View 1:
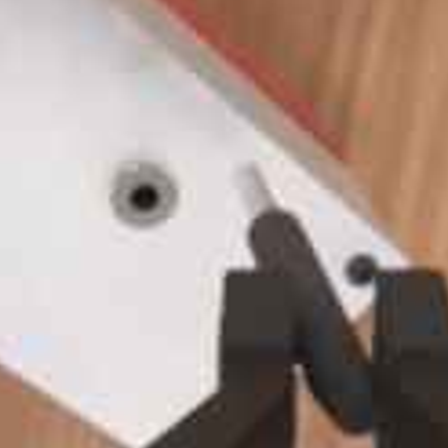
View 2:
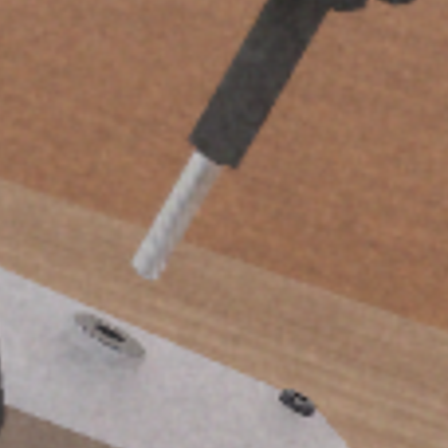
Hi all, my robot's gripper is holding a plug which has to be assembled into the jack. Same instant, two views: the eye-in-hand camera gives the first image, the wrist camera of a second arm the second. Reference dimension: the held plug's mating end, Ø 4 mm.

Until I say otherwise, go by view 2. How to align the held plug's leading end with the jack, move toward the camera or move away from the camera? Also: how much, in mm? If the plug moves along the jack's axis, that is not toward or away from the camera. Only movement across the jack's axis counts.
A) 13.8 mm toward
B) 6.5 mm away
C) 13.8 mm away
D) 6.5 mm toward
A

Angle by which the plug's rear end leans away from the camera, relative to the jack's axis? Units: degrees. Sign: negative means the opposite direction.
-2

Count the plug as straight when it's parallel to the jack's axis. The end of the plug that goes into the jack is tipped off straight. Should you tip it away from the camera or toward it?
toward
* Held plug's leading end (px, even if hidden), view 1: [245, 173]
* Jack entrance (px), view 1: [144, 197]
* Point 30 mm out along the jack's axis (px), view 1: [186, 305]
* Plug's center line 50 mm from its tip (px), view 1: [339, 373]
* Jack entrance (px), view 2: [109, 333]
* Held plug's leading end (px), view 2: [142, 274]
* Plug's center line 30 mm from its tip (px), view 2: [259, 71]
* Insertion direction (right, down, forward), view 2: [-0.52, 0.84, 0.14]
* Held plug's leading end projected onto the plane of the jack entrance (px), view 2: [121, 310]
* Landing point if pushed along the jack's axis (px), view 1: [236, 156]
